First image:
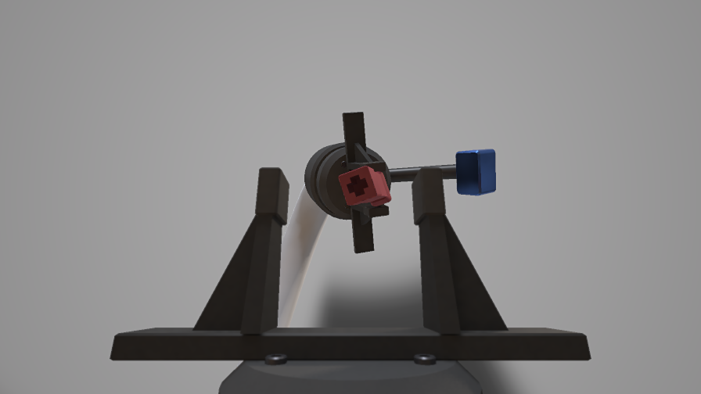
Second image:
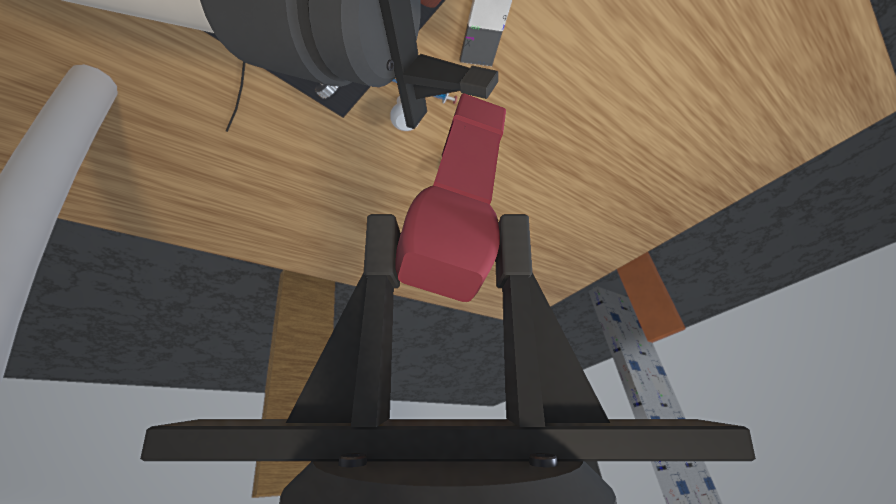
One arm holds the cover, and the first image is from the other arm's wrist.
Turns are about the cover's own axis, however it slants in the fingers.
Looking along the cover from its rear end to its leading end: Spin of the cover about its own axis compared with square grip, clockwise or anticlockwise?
Clockwise
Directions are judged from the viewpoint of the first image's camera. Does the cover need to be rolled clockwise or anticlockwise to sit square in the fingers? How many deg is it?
Clockwise, 16°
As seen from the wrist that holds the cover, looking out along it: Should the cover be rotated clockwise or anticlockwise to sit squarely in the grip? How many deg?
Anticlockwise, 16°
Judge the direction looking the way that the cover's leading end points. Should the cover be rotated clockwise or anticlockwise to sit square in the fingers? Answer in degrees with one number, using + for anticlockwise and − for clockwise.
16
